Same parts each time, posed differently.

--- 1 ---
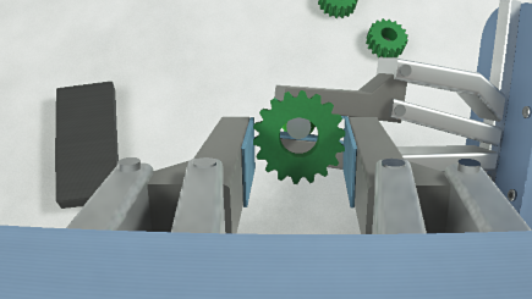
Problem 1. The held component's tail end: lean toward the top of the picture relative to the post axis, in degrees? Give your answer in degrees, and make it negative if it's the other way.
0

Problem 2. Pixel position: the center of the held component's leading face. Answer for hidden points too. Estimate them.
[298, 134]

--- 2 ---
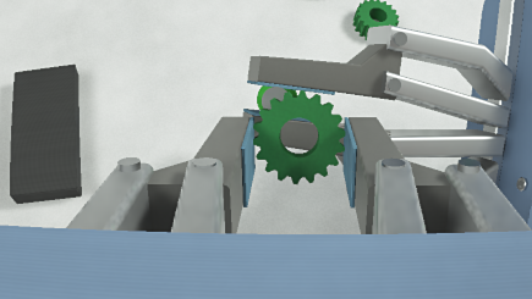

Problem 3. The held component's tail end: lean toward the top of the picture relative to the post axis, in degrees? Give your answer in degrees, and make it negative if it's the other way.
-1

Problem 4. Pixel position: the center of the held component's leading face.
[299, 134]
